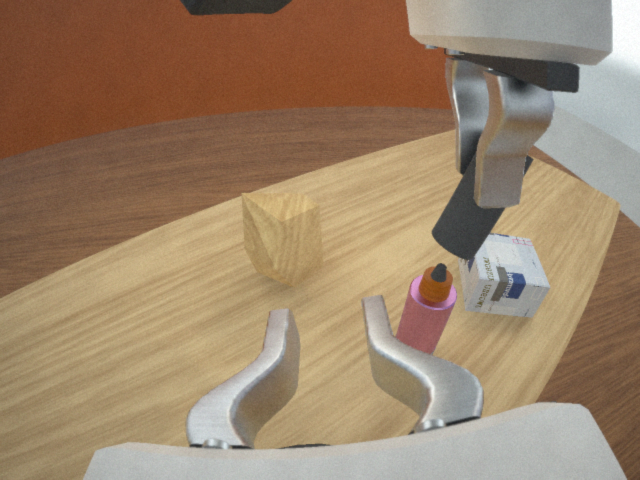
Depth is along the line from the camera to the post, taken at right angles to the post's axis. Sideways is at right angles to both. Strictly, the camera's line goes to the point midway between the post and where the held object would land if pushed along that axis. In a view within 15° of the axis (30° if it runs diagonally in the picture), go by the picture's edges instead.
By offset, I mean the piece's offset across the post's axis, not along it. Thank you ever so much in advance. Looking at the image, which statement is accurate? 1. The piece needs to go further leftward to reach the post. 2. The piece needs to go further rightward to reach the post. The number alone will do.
1

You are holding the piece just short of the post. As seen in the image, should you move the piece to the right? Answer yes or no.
No

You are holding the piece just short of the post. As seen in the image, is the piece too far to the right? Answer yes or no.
Yes

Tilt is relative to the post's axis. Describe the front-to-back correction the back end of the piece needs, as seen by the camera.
Leaning toward the camera

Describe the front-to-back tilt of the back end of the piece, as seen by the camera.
Leaning away from the camera

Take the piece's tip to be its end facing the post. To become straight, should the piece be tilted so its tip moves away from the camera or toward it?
It should be tilted so its tip moves away from the camera.

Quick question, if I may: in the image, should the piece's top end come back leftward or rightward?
It should come back 15.0° leftward.

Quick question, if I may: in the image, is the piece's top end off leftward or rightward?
It is off 15.0° rightward.
